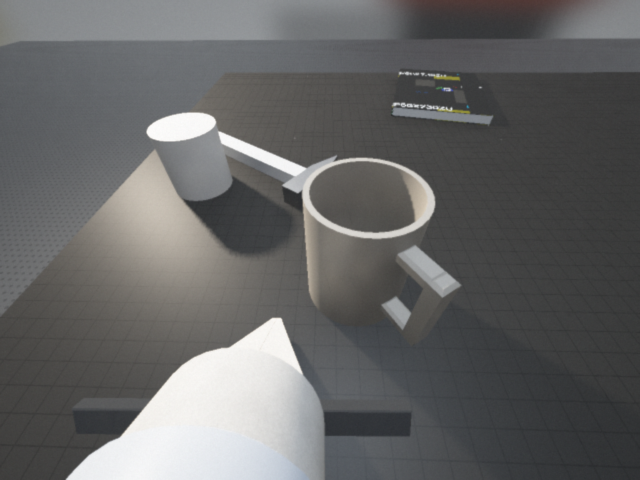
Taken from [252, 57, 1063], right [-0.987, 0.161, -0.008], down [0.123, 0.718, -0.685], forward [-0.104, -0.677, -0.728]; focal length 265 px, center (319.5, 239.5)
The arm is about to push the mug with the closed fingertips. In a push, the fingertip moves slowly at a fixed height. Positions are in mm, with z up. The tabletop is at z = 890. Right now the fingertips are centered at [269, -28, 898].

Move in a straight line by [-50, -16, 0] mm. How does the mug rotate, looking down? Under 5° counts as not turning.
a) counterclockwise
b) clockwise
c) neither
c
